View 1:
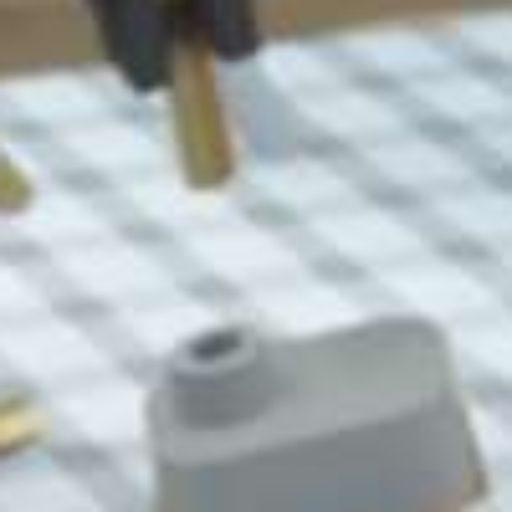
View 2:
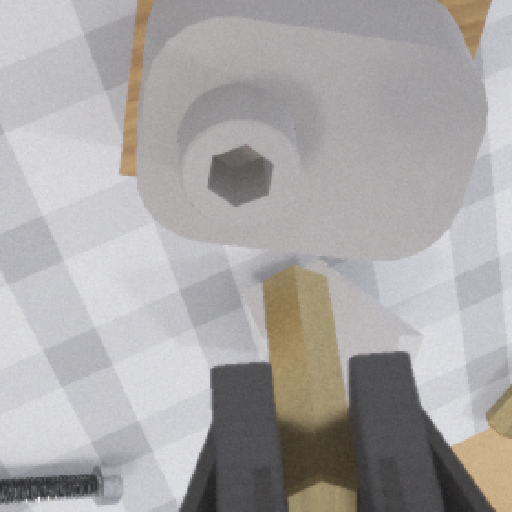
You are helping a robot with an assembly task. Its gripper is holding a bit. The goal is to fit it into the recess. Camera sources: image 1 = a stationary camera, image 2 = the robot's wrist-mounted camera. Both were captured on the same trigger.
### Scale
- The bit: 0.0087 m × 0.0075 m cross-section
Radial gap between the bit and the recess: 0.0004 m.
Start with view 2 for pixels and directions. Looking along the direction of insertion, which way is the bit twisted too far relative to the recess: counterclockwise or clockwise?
counterclockwise

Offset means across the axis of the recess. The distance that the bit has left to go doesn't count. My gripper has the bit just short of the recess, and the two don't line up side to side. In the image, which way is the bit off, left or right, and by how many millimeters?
Right, 5.0 mm

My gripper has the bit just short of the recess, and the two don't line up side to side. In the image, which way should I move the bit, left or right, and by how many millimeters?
Left, 5.0 mm

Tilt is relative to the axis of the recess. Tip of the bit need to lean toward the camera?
No

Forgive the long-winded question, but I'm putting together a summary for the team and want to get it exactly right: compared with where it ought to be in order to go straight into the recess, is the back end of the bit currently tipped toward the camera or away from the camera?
Away

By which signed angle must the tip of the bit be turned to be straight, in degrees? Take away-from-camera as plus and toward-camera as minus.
+3°
